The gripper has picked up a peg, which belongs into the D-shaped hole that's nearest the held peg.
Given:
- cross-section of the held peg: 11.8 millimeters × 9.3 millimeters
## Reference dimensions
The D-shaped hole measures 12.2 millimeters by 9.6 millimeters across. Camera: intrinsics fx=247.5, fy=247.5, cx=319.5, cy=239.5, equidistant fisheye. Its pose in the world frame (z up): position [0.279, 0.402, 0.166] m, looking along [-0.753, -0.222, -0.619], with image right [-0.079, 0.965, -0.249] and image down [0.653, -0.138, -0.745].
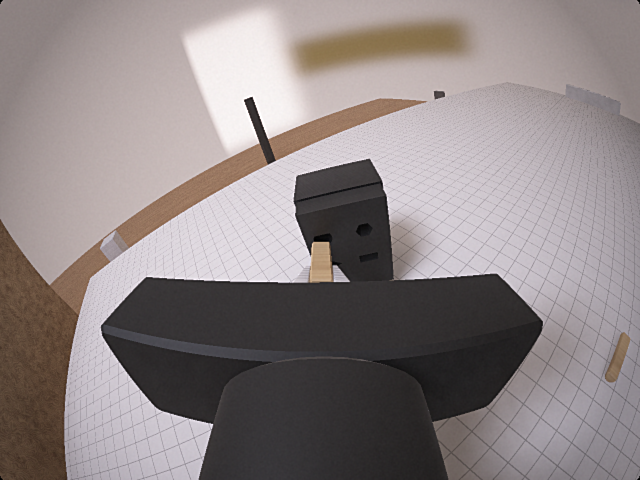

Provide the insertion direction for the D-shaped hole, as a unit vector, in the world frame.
[-0.99, -0.11, 0.00]
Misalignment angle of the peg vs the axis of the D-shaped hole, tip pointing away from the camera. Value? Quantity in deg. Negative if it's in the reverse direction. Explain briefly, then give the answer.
If it were straight, the peg would be seen about 41° from end-on
It's seen about 26° from end-on
Its tail end leans 41 - 26 = 15° toward the camera, so its tip points away from the camera
=> 15
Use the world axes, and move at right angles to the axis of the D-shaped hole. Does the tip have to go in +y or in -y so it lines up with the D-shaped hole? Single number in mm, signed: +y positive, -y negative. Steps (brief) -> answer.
Move right ≈ 1.5 mm, along [-0.11, 0.97, -0.20]
Move away from the camera ≈ -2.8 mm, along [0.02, -0.20, -0.98]
y: 1.5 × 0.97 + -2.8 × -0.2 = 2.0 mm
=> 2.0
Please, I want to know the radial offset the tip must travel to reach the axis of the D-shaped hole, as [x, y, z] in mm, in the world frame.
[-0.2, 2.0, 2.4]
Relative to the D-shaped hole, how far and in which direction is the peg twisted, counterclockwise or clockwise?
It's twisted 14° clockwise.
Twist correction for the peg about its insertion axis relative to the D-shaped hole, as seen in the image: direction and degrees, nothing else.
counterclockwise 14°
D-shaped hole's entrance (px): [323, 239]
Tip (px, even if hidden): [321, 246]
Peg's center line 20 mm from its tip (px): [321, 261]
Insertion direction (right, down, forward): [-0.03, -0.63, 0.77]
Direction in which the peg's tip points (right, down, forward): [0.00, -0.41, 0.91]
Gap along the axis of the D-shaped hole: 3.9 mm
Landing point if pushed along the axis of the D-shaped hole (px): [320, 242]
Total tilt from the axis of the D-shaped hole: 15°
